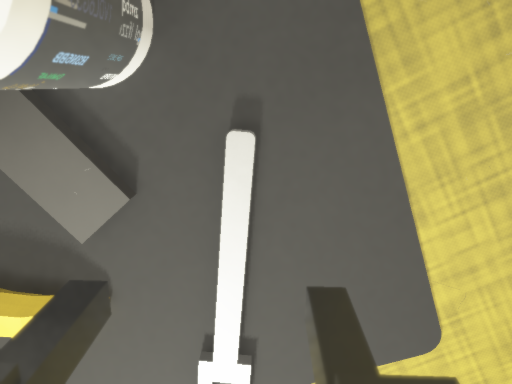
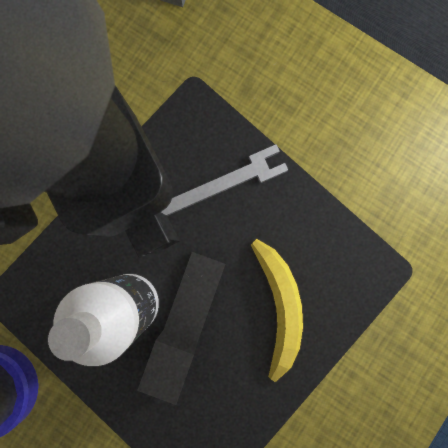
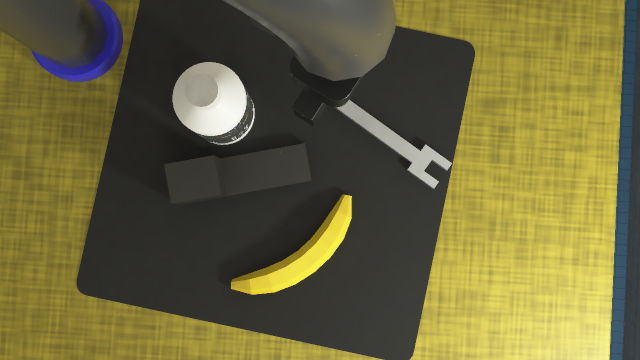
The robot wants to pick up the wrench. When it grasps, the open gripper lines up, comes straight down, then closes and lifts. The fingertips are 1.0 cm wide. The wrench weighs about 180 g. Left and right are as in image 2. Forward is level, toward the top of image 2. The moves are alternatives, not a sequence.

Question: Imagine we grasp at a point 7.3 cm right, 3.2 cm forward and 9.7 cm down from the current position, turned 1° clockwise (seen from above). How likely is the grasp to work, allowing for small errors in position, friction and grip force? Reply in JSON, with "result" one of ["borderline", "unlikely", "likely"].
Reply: {"result": "likely"}

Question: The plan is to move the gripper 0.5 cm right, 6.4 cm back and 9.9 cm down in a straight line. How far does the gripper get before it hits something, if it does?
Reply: About 8.9 cm

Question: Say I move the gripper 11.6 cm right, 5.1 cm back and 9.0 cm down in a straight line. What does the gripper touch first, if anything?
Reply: The banana
